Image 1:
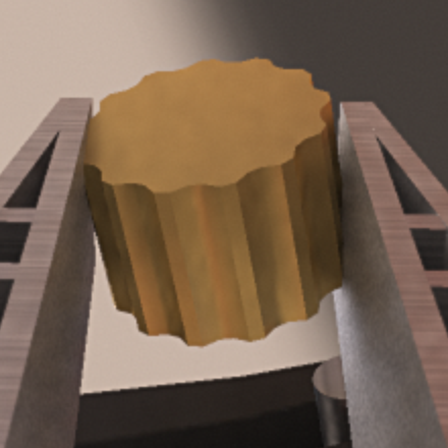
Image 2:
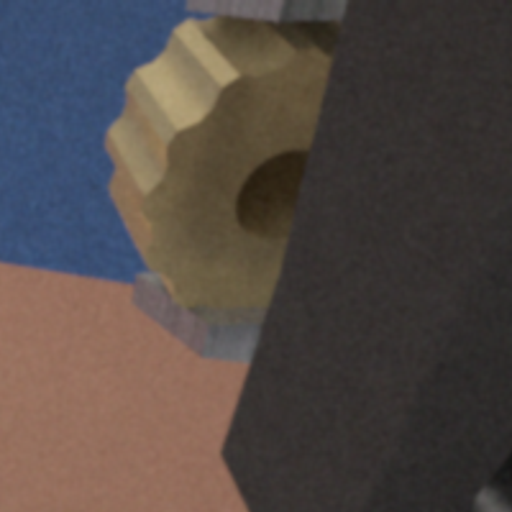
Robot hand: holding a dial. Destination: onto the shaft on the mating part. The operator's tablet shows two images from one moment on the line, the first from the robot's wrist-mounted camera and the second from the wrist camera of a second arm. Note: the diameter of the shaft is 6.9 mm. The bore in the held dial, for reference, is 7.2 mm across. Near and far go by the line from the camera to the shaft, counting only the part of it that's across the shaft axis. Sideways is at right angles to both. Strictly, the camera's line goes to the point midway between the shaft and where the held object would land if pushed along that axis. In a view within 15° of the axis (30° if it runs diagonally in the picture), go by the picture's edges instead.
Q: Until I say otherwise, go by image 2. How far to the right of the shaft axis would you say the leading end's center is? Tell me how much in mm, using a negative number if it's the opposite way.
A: 5

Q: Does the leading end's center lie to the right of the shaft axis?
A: yes

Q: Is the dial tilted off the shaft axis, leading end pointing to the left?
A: yes

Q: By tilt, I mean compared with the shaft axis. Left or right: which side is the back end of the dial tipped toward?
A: Right

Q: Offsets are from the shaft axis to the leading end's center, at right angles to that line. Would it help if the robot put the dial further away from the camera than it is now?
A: Yes

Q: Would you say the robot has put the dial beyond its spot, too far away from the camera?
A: No
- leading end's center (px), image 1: (230, 268)
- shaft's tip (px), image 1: (350, 375)
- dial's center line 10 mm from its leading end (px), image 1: (211, 174)
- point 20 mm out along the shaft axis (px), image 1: (321, 183)
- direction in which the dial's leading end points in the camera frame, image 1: [0.18, 0.84, 0.51]
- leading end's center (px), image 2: (283, 195)
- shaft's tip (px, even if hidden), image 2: (335, 367)
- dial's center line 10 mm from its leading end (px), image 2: (247, 151)
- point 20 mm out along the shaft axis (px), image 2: (243, 258)
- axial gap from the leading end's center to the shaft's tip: 11 mm
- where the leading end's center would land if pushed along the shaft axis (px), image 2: (344, 256)
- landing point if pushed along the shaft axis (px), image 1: (250, 371)
